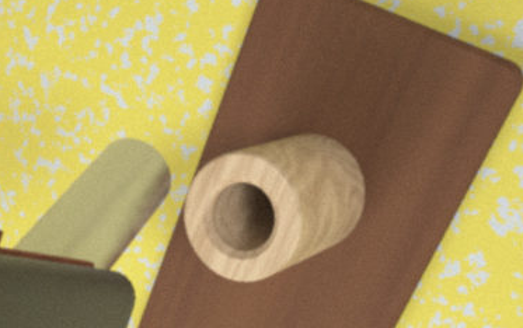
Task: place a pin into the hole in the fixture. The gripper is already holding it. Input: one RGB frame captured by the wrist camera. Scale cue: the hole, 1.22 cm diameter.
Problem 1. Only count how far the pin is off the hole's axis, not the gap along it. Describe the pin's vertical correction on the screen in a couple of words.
Move it down

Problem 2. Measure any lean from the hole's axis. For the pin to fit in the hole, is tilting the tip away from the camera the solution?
No

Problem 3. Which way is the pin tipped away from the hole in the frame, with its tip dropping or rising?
rising
